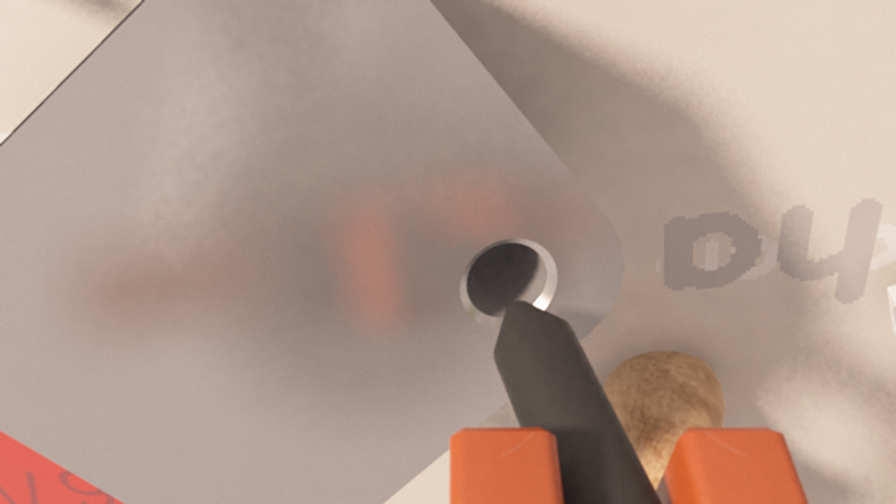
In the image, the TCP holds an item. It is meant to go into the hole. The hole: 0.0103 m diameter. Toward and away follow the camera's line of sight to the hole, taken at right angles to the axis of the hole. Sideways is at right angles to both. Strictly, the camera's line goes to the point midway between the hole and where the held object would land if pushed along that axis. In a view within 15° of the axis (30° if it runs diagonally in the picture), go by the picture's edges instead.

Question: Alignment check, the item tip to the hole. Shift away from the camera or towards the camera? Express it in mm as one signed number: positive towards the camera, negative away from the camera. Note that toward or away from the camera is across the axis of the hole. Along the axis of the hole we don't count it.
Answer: +1.8
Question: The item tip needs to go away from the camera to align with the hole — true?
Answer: No
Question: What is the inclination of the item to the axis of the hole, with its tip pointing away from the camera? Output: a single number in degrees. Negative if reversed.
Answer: -16
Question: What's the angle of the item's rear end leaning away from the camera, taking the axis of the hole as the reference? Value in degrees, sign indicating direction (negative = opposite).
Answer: +16
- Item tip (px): (517, 309)
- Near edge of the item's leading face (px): (512, 302)
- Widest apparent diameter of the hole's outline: 84 px
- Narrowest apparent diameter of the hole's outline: 71 px
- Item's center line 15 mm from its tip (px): (563, 411)
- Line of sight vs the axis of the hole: 32 deg
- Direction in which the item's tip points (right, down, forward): [-0.25, -0.65, 0.72]
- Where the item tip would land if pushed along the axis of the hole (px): (510, 298)
